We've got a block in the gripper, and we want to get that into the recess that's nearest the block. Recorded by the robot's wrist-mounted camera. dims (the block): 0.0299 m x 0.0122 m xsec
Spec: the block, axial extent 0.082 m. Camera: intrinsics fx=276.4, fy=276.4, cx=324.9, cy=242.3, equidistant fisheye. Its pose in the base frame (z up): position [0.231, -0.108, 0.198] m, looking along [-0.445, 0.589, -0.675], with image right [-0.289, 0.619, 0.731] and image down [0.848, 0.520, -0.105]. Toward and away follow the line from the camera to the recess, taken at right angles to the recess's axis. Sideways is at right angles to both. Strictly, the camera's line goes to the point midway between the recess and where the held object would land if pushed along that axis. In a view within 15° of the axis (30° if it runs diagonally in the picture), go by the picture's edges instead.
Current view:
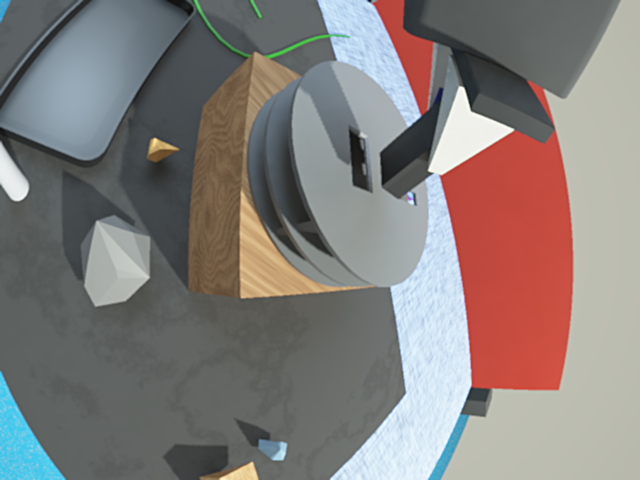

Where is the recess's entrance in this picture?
(361, 158)
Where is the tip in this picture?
(387, 175)
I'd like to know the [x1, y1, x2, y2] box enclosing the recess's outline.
[349, 127, 371, 190]
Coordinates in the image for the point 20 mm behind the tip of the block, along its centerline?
(415, 152)
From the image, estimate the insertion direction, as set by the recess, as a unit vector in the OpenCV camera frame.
[-0.73, 0.11, 0.67]
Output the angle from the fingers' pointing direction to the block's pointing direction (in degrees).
32
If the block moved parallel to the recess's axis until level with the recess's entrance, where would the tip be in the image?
(366, 181)
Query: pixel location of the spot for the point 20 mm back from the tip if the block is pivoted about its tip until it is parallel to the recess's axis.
(421, 166)
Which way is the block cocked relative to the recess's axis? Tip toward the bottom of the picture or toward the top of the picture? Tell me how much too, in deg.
21° down
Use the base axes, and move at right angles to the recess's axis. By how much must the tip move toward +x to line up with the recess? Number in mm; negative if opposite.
-9.3
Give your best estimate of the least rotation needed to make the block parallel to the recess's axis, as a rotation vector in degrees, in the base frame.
[-16, 14, 0]
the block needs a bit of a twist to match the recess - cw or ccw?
ccw
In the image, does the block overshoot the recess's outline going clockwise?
Yes.
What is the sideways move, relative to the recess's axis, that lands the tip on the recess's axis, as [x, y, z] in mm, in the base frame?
[-9.3, -9.1, 0.0]
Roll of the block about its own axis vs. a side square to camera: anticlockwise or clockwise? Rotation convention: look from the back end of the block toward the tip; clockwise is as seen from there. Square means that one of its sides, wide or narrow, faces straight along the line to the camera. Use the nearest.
Anticlockwise
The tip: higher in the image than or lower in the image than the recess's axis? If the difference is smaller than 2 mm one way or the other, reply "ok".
Lower
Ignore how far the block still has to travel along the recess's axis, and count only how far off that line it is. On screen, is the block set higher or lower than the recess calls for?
lower
